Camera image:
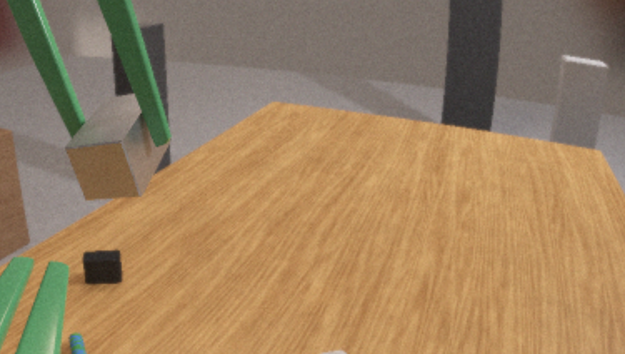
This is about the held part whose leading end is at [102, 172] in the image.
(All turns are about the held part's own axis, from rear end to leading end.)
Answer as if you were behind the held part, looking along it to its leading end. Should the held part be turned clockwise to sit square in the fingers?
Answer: yes
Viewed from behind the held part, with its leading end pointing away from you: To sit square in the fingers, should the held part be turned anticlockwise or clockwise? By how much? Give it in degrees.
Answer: 12 degrees clockwise
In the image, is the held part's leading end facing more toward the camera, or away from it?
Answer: toward
